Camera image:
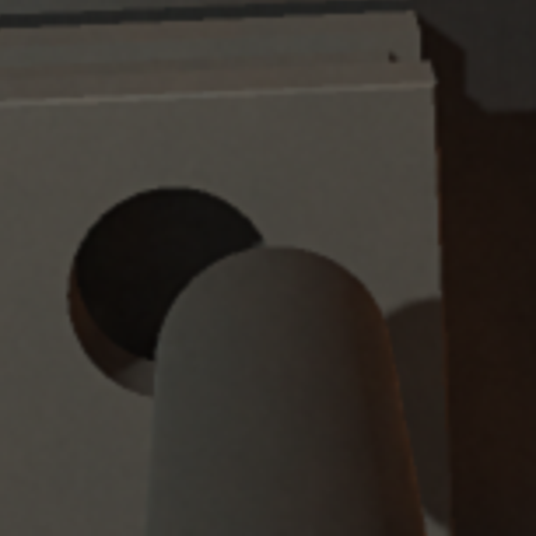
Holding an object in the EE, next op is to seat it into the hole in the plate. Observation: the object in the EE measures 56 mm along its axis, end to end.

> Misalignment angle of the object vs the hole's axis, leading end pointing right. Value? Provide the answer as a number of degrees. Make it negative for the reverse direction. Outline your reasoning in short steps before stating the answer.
Leading end at (273, 349)
10 mm back along its center line: (278, 429)
If it were straight, that would be at (275, 422)
The difference has a component of 3.2 px right
At about 12.8 px/mm, that's 3.2 / 12.8 = 0.2 mm
Its back end leans asin(0.2 / 10) = 1° that way, so its leading end points left
=> -1
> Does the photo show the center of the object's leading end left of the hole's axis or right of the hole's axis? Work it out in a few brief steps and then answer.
Leading end at (273, 349), hole at (172, 292)
Gap along the axis ≈ 15.5 mm
Pushed straight in, it lands at (271, 256)
Its miss has a component of 97.0 px right
Scale that way ≈ 10.48 px/mm
Offset = 97.0 / 10.48 = 9.3 mm
=> Right
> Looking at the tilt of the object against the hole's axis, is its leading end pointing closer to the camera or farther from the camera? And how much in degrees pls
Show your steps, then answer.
Leading end at (273, 349)
10 mm back along its center line: (278, 429)
If it were straight, that would be at (275, 422)
The difference has a component of 7.2 px farther from the camera
At about 12.98 px/mm, that's 7.2 / 12.98 = 0.6 mm
Its back end leans asin(0.6 / 10) = 3° that way, so its leading end points closer to the camera
=> Closer, 3°
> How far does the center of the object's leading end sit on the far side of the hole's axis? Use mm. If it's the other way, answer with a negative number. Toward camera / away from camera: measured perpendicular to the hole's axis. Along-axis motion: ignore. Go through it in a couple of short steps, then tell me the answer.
Leading end at (273, 349), hole at (172, 292)
Gap along the axis ≈ 15.5 mm
Pushed straight in, it lands at (271, 256)
Its miss has a component of 39.3 px closer to the camera
Scale that way ≈ 10.59 px/mm
Offset = 39.3 / 10.59 = 3.7 mm
=> -3.7
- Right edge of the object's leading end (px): (369, 350)
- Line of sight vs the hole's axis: 28°
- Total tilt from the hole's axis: 3°
